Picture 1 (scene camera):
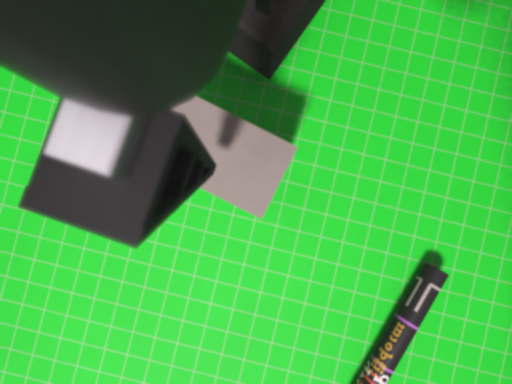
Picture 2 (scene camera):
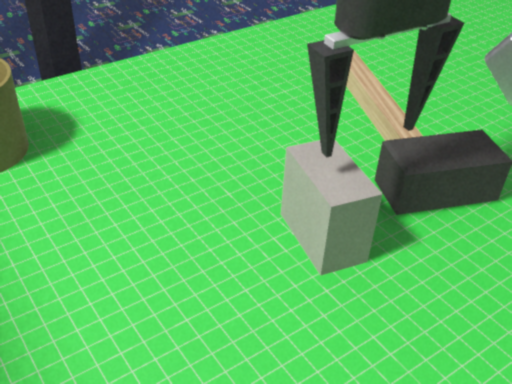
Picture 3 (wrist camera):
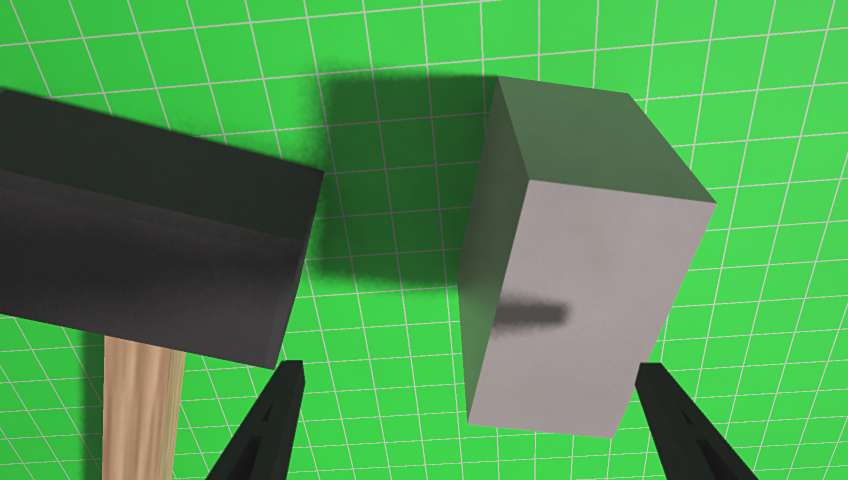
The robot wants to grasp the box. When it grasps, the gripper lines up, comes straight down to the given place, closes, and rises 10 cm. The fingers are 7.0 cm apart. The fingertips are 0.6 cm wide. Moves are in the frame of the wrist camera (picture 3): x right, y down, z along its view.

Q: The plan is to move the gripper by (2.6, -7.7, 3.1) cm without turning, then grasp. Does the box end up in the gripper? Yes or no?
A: No
